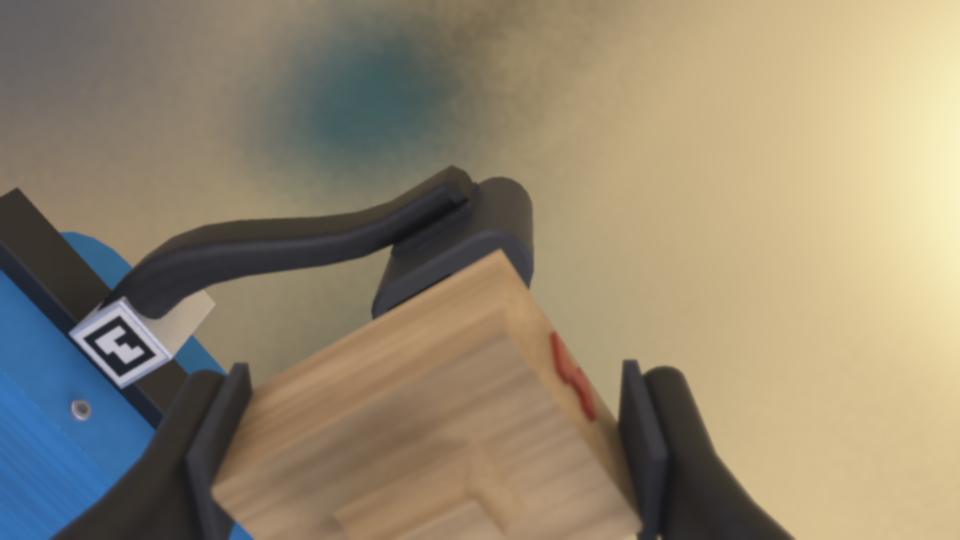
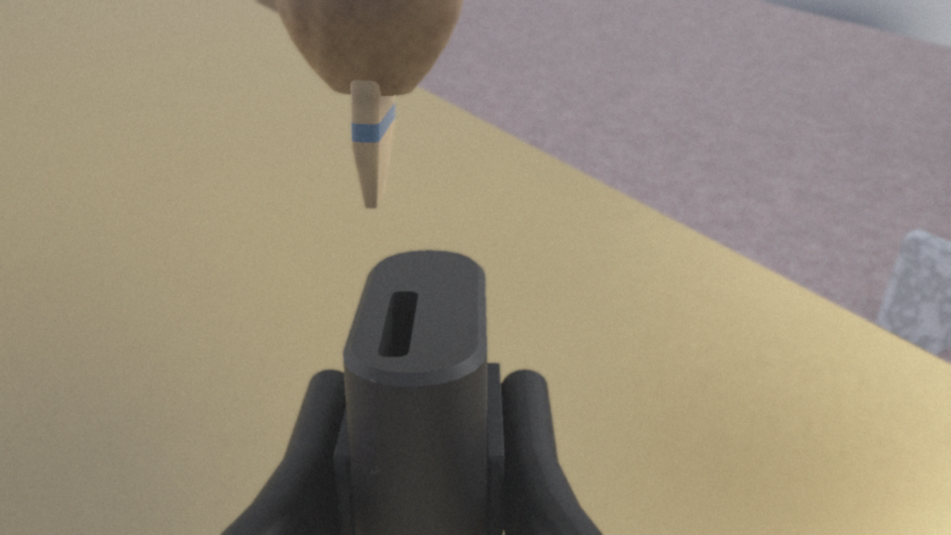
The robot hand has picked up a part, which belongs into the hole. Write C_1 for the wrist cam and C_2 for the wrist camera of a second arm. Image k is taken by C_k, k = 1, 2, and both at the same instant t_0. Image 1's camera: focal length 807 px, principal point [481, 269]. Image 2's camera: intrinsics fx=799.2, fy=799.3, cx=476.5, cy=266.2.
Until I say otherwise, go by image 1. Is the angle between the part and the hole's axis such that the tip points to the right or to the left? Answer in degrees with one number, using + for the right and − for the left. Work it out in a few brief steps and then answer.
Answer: Tip at [447, 288]
50 mm back along its center line: [431, 476]
If it were straight, that would be at [410, 471]
The difference has a component of 22.0 px to the right
At about 8.21 px/mm, that's 22.0 / 8.21 = 2.7 mm
Its back end leans asin(2.7 / 50) = 3° that way, so its tip points to the left
So: -3
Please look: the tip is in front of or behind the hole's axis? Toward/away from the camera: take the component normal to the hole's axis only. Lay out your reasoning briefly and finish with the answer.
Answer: Image 1: tip at [447, 288], hole at [422, 298]
Image 2: tip at [375, 199], hole at [399, 321]
Let g be the gap along the axis, d the offset away from image 1's camera, and s the offset to the right in image 1
s ≈ 4.1 mm
In image 1 it looks -2.7 mm out along the axis: 0.47 g + 0.88 d - 0.02 s = -2.7
In image 2 it looks 14.2 mm out along the axis: 0.9 g - 0.35 d + 0.27 s = 14.2
Solving: g = 11.1 mm, d = -8.9 mm
So: in front
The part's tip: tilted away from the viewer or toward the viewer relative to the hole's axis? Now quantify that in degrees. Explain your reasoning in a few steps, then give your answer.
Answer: Tip at [447, 288]
50 mm back along its center line: [431, 476]
If it were straight, that would be at [410, 471]
The difference has a component of 0.7 px away from the viewer
At about 6.52 px/mm, that's 0.7 / 6.52 = 0.1 mm
Its back end leans asin(0.1 / 50) = 0° that way
So: 0°
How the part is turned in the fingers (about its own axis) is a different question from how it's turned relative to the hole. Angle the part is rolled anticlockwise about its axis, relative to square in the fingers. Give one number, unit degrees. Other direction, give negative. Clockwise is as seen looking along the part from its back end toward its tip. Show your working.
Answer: Across its tip, its midline runs from [428, 298] to [465, 278]
Square in the fingers, that would run from [425, 288] to [468, 288]
So it's rolled about 32° anticlockwise
So: 32
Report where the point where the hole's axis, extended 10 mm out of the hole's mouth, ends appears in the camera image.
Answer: [415, 322]
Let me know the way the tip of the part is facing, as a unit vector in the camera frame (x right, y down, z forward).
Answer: [0.00, -0.44, 0.90]
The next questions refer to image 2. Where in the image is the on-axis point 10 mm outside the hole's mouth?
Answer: [396, 236]
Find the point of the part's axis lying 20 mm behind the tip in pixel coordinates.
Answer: [374, 18]
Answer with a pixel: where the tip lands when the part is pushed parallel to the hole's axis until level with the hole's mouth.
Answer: [379, 287]
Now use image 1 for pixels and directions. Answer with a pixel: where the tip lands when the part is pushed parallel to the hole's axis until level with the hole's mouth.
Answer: [452, 262]
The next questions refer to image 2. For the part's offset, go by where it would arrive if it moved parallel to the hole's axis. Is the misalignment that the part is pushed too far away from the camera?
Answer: Yes
